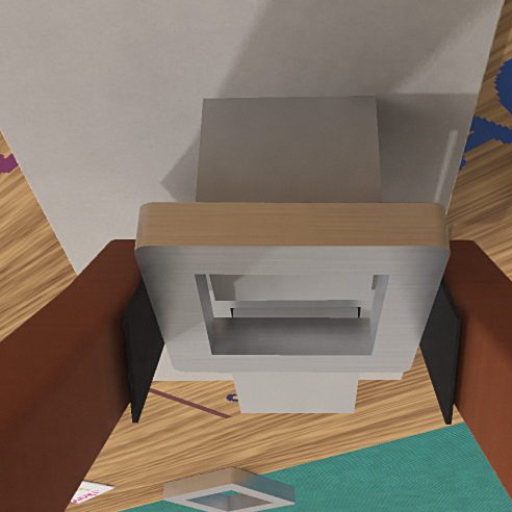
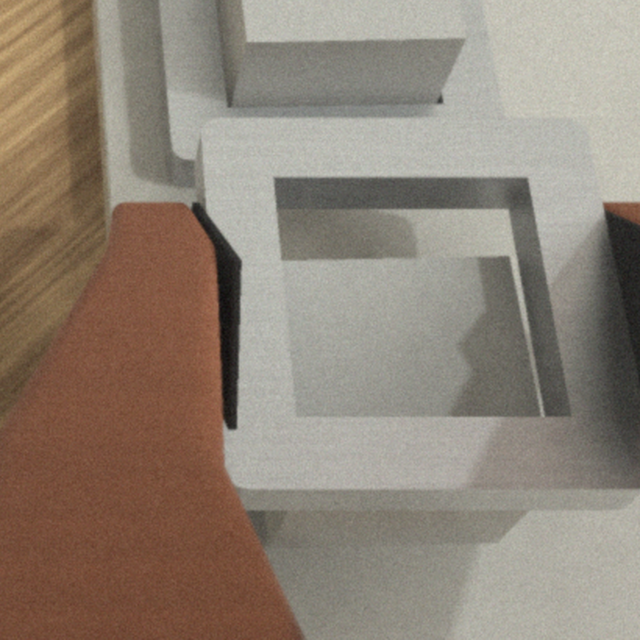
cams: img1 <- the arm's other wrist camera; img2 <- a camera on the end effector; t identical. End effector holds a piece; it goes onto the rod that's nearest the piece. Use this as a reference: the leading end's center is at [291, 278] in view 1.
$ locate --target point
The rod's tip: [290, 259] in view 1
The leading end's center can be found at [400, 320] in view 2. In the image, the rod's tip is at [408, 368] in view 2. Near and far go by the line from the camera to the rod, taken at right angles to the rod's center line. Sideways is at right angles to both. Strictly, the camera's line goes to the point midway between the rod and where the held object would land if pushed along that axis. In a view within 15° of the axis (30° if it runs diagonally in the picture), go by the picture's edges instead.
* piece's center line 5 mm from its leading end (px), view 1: [291, 306]
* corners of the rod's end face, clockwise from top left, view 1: [194, 212], [382, 209], [369, 299], [215, 300]
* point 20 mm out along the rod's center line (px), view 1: [290, 381]
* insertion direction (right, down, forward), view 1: [0.01, -0.89, 0.46]
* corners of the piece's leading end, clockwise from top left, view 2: [192, 151], [563, 151], [634, 511], [217, 511]
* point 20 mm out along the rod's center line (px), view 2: [458, 286]
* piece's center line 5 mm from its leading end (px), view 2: [411, 301]
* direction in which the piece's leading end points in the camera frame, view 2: [0.00, 0.47, 0.88]
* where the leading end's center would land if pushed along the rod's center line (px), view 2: [400, 321]
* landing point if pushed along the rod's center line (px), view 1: [291, 277]
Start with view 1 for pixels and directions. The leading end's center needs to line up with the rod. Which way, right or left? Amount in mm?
0.2 mm left
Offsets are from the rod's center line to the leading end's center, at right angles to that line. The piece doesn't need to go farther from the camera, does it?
No, it doesn't.
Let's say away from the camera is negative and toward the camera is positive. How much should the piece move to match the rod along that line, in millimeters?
+5.5 mm
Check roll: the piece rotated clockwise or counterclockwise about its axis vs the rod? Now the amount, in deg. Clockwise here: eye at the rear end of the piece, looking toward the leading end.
1 degree clockwise
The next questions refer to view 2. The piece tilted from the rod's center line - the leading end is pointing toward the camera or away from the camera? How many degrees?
0 degrees
